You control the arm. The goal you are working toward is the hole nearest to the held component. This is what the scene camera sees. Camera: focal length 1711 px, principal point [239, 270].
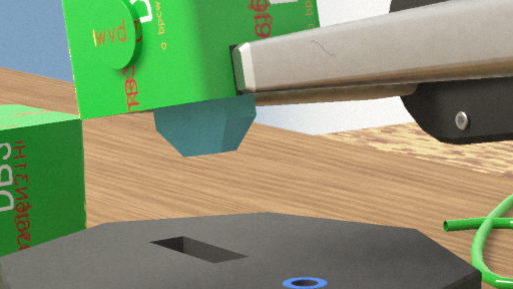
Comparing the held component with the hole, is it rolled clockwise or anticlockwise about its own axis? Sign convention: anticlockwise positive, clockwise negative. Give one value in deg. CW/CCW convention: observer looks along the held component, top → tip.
4.2
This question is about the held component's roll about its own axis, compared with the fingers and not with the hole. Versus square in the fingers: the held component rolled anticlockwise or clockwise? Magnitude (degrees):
anticlockwise, 7.8°
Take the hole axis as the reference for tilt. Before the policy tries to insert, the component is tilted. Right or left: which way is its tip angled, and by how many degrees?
Right, 7.2 degrees
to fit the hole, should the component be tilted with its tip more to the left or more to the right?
left
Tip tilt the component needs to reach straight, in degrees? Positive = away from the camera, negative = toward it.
+9.0°
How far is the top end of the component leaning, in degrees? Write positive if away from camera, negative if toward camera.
+9.0°
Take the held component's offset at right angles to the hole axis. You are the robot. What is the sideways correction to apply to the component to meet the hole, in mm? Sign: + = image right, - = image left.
-3.3 mm
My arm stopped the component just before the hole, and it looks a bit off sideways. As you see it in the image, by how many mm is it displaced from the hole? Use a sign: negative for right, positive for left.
-3.3 mm
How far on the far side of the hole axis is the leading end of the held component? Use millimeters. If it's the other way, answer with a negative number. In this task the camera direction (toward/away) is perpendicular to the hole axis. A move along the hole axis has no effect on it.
-5.8
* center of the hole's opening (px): [198, 249]
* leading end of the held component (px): [209, 153]
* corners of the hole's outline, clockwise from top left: [148, 242], [183, 236], [249, 256], [214, 263]
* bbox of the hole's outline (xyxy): [148, 236, 249, 263]
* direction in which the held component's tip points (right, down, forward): [0.15, 0.99, 0.09]
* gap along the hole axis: 24.1 mm
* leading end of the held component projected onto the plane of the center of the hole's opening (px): [212, 254]
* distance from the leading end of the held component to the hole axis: 6.6 mm
